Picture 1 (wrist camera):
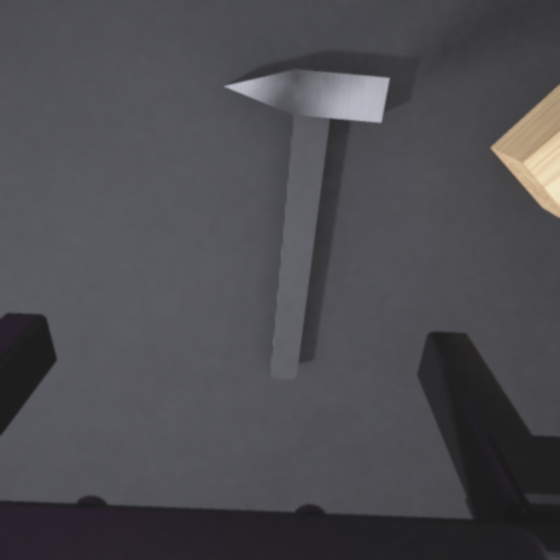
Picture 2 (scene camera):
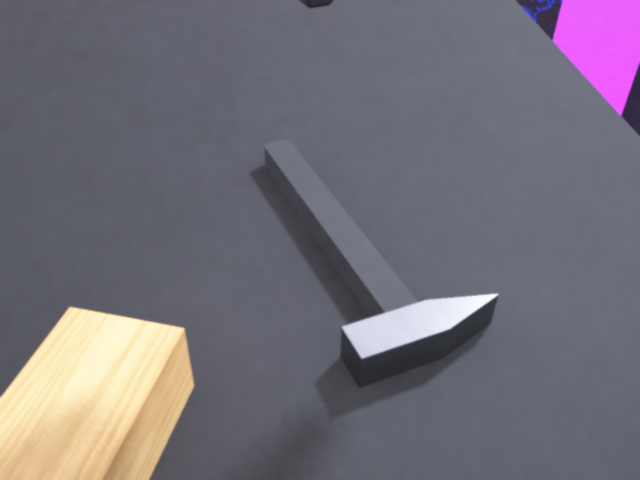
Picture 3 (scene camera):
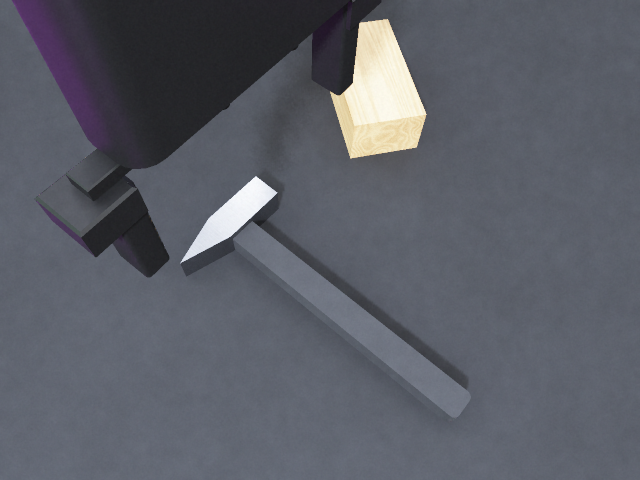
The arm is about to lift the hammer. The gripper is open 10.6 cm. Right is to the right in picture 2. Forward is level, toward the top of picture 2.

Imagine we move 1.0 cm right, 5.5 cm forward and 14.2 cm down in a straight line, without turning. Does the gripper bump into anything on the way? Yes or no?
No
